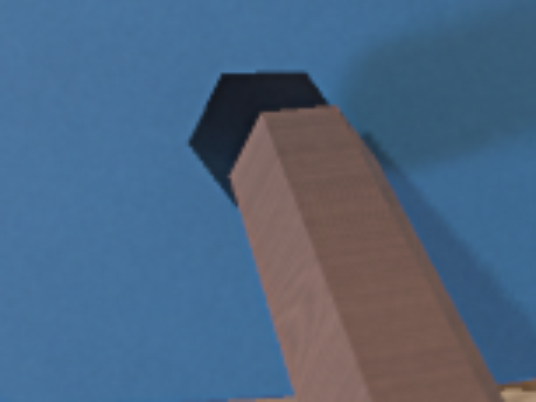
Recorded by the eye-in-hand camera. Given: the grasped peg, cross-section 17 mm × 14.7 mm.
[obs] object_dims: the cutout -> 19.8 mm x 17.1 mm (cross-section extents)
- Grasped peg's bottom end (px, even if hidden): (303, 166)
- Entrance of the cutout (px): (270, 140)
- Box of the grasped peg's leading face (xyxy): [238, 109, 366, 222]
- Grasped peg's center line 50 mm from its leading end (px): (390, 374)
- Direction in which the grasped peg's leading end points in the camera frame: [-0.35, -0.43, 0.83]
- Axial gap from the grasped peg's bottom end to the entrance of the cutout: 8.9 mm
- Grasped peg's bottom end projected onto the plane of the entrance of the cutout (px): (308, 143)
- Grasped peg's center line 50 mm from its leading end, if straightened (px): (267, 350)
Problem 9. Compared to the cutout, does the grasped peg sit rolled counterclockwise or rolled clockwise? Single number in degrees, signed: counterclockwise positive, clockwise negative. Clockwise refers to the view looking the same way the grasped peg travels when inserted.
0
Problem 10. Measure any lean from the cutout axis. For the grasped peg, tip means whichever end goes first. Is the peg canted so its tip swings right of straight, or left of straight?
Left
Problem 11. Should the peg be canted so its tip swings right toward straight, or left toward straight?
Right
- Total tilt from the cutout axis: 13 deg
